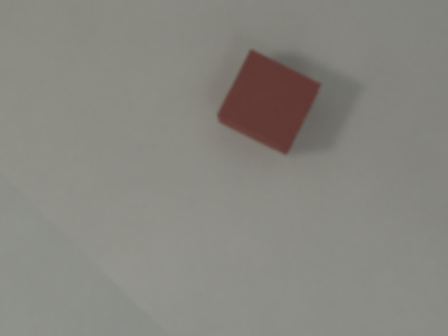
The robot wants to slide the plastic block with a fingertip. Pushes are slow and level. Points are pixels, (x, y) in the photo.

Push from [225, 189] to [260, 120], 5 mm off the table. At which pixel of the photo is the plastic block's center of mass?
[268, 103]

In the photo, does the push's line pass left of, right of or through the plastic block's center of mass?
Through it

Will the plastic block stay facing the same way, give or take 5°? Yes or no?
Yes
